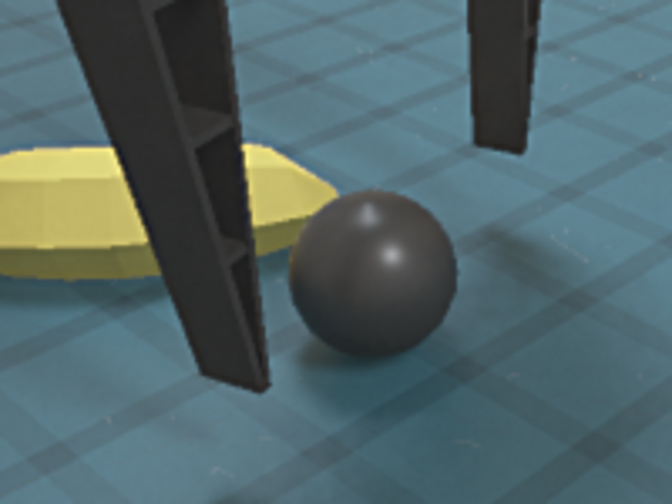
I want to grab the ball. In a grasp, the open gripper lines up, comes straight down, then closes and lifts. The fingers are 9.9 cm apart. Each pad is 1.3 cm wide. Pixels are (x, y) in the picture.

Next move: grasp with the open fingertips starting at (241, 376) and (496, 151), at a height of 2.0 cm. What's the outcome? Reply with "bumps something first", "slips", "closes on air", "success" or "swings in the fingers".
success
